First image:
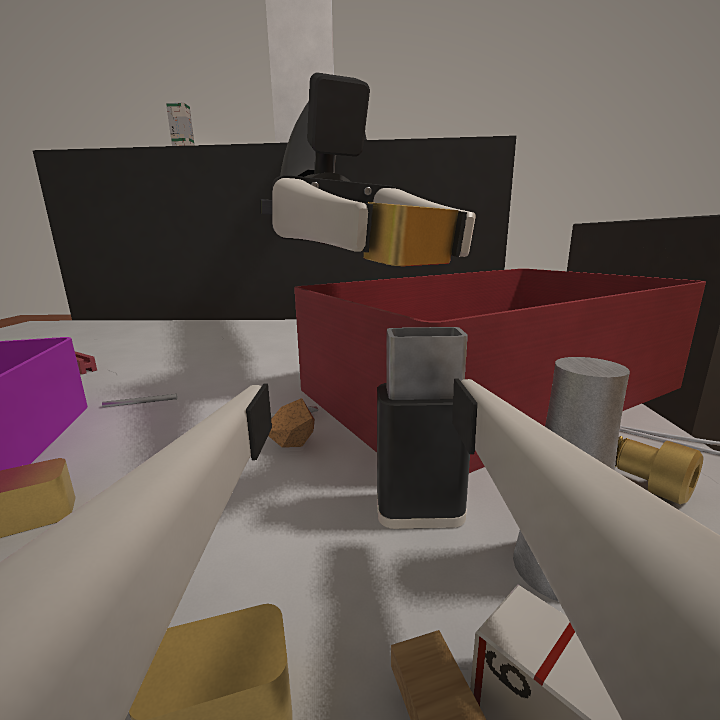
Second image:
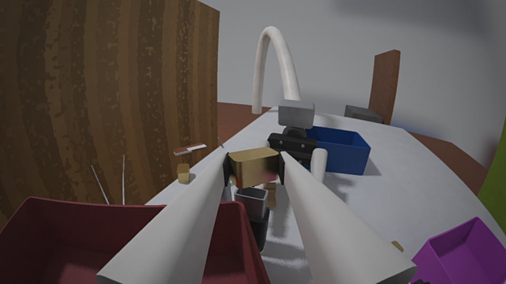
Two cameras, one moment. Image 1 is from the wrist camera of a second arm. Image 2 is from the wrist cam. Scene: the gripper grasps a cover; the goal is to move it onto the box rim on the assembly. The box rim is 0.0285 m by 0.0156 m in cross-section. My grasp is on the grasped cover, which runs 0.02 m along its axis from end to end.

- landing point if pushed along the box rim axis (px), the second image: [252, 203]
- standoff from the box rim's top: 0.0254 m

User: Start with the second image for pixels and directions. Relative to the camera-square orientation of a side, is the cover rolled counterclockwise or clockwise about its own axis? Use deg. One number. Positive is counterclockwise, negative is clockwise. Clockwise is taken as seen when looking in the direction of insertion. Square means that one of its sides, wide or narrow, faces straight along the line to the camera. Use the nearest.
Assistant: 24
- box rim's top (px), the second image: [251, 192]
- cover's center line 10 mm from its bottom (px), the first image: [410, 233]
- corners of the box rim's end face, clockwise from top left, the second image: [239, 184], [268, 190], [265, 200], [233, 193]
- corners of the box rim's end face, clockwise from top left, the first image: [386, 328], [458, 326], [469, 336], [389, 337]
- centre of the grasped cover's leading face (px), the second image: [254, 178]
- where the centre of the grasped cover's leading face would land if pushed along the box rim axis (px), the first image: [406, 323]
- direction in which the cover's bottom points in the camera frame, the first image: [-0.08, 0.92, 0.38]
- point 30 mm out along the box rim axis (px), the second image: [252, 162]

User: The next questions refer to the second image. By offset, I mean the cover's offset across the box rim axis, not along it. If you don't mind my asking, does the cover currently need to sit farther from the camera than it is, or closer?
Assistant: farther

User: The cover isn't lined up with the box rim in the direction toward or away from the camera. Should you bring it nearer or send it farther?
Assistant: Farther
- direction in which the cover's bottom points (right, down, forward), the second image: [0.03, 0.96, 0.27]
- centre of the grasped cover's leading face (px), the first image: [407, 260]

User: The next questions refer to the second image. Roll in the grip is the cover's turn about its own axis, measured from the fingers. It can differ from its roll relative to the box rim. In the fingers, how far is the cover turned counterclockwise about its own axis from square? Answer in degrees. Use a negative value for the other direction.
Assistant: 24
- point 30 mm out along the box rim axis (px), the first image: [428, 249]
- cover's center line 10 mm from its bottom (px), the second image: [253, 166]

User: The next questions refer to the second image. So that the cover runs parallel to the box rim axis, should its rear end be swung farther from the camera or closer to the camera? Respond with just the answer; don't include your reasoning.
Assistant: closer

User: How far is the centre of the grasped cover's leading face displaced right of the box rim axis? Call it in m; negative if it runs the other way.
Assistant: 0.0017

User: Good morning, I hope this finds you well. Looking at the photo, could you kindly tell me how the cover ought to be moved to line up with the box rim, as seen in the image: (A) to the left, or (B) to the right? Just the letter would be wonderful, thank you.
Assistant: A
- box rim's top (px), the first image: [425, 331]

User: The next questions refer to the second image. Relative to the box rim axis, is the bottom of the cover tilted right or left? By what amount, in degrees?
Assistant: 4° right

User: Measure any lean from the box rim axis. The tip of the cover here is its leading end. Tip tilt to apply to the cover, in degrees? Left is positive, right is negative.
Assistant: +4°

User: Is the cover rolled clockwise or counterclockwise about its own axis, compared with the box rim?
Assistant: counterclockwise

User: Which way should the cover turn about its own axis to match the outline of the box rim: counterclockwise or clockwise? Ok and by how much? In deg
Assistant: 40° clockwise
